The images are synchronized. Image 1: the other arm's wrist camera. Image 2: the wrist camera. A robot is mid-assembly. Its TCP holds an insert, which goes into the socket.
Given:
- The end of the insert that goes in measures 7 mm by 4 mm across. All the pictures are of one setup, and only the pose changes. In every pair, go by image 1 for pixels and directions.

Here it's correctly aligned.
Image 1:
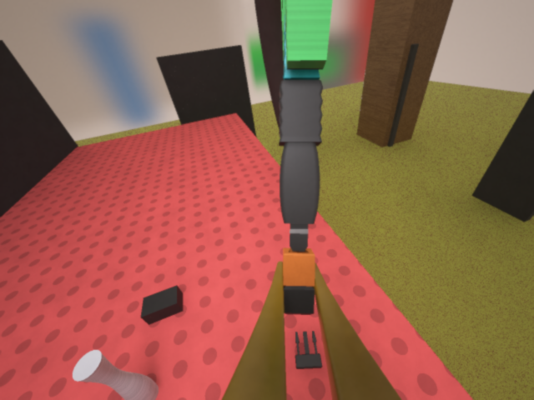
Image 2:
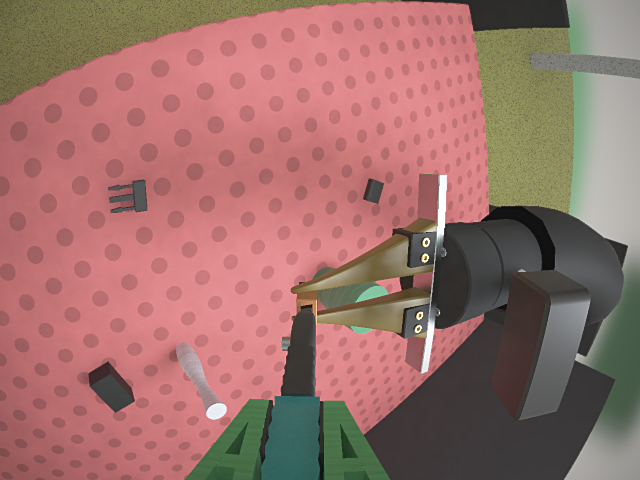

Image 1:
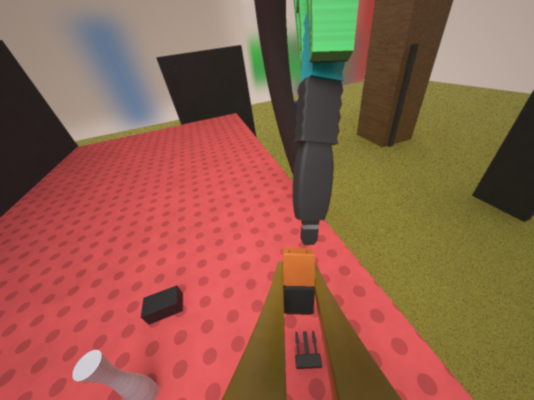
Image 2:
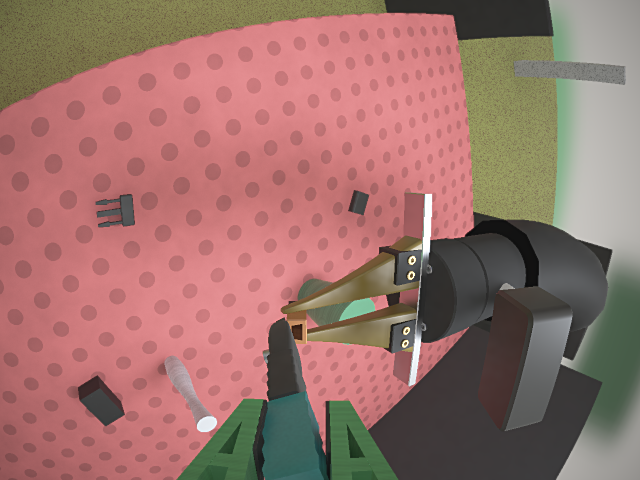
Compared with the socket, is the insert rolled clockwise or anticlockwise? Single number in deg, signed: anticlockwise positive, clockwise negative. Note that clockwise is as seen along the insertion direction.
15.4
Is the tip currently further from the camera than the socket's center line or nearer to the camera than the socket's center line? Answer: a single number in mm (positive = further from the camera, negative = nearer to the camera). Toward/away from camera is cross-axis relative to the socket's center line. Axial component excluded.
6.6
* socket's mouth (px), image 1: (298, 250)
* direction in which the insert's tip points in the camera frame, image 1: [-0.05, 0.99, 0.13]
